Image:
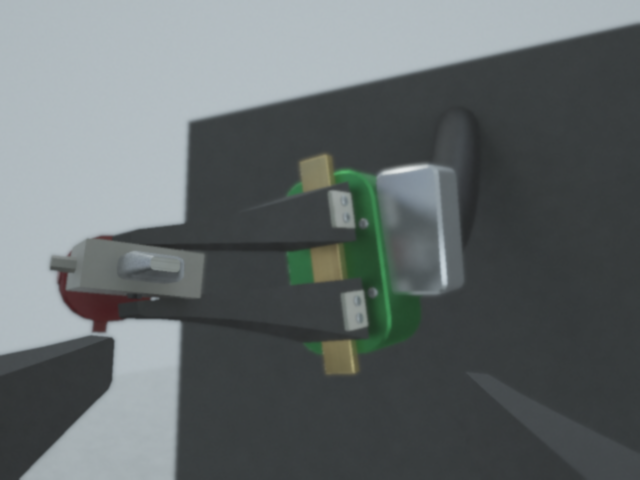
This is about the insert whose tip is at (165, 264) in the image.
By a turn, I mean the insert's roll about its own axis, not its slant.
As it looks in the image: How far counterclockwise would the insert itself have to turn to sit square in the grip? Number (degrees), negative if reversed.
11
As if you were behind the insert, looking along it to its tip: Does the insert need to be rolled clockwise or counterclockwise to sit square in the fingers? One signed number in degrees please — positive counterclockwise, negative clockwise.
-11
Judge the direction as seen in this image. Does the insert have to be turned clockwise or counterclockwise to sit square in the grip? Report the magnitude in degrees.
11° counterclockwise
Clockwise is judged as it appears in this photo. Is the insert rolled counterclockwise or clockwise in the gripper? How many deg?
11° clockwise
